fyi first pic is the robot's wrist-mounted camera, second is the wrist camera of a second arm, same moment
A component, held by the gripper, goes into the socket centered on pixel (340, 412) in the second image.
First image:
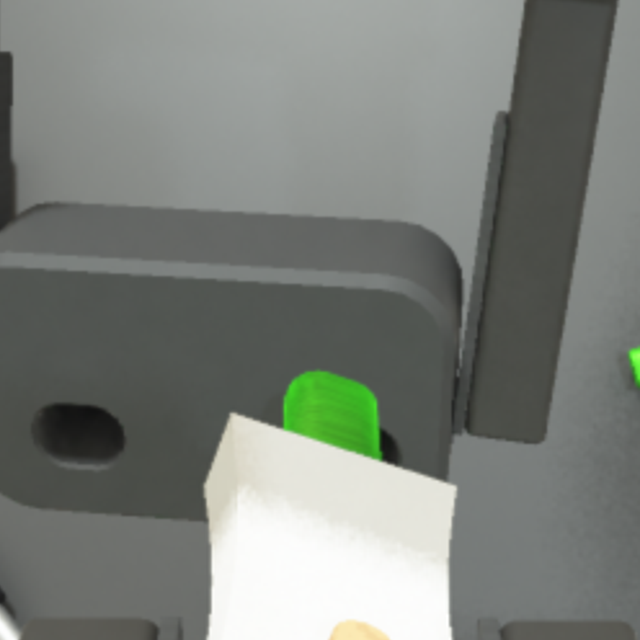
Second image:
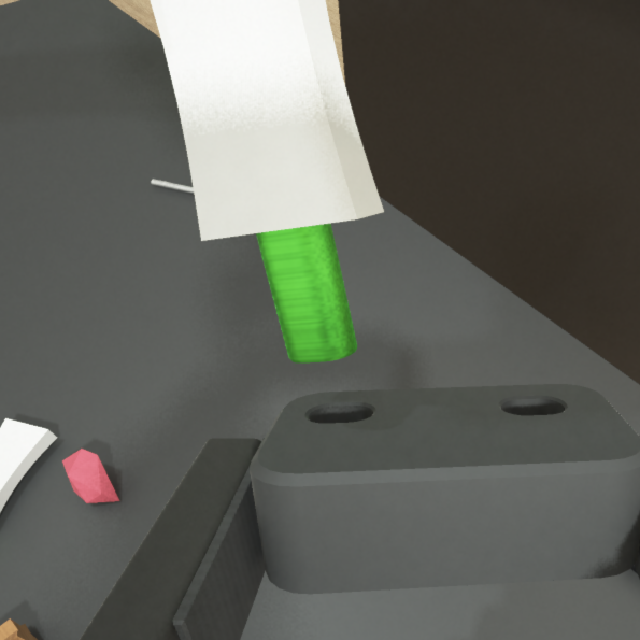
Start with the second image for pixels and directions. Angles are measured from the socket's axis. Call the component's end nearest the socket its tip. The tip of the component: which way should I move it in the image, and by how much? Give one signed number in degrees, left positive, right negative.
8°

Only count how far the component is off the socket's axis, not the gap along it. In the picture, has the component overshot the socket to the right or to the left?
It has overshot to the left.

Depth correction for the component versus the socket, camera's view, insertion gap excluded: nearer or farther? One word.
farther

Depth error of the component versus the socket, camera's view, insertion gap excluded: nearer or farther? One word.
nearer

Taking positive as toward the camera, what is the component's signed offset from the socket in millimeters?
+14.7 mm
